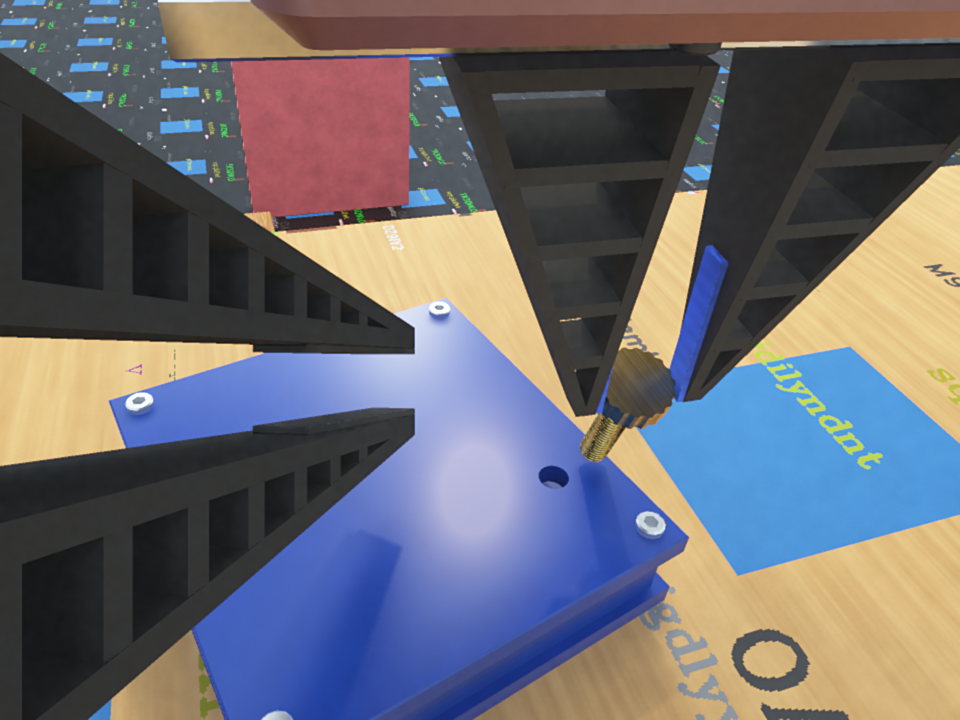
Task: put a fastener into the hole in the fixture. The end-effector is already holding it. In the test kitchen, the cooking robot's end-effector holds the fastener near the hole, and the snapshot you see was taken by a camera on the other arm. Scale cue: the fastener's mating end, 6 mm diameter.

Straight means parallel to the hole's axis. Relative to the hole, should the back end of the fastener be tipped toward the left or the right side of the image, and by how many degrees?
Toward the left side, 9 degrees

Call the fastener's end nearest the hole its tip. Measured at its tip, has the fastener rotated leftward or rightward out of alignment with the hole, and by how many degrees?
Leftward, 9°

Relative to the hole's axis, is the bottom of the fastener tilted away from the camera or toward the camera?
Away

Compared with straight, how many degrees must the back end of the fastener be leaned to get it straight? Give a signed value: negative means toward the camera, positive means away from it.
+17°

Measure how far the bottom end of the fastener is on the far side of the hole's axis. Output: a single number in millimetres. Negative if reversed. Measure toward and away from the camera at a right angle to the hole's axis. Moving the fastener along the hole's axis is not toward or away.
7.2

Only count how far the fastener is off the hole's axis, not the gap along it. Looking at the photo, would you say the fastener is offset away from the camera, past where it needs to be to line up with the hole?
Yes

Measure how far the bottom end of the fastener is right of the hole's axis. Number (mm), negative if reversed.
6.8

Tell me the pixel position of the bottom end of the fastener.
[593, 449]

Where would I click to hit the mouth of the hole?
[553, 477]

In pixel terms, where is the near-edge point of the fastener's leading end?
[590, 461]

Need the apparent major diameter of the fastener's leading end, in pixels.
28

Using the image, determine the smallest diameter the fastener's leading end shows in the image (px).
24

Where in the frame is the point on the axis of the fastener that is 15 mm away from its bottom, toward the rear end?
[614, 416]

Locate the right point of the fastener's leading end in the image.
[606, 453]

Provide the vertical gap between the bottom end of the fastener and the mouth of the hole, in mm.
3.1

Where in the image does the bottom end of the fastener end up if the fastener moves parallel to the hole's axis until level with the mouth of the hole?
[591, 459]
